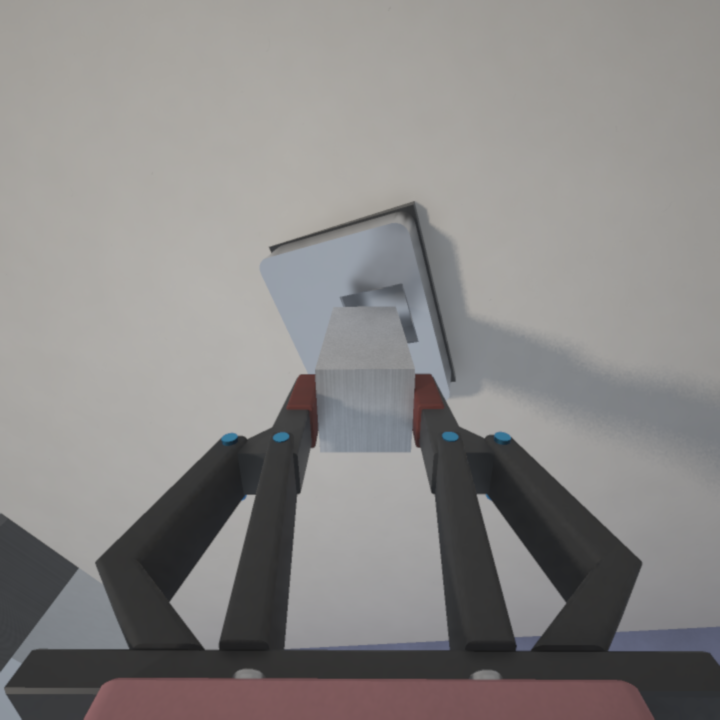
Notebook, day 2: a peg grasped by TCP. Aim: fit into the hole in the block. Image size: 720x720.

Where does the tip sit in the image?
(364, 336)
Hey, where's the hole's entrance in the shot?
(379, 319)
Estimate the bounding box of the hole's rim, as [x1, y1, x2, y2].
[341, 285, 416, 349]
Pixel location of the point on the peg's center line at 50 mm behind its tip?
(365, 370)
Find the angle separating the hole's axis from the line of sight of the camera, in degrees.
30 deg
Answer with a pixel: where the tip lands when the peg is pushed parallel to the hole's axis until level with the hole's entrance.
(371, 320)
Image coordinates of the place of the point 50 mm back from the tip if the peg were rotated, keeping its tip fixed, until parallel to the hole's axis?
(342, 388)
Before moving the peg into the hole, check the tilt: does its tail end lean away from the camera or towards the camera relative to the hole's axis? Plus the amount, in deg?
towards, 16 deg
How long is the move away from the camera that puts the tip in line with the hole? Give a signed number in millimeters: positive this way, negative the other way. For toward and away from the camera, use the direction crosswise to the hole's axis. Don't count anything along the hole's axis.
-3.1
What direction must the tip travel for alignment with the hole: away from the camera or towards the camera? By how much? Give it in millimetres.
towards, 3.1 mm
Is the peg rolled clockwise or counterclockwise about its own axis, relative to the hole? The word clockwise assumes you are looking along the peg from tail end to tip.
clockwise
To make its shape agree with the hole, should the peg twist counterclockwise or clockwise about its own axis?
counterclockwise
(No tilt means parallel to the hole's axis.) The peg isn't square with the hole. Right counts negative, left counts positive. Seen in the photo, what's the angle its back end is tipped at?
-8°
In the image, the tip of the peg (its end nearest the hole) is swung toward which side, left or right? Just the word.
left
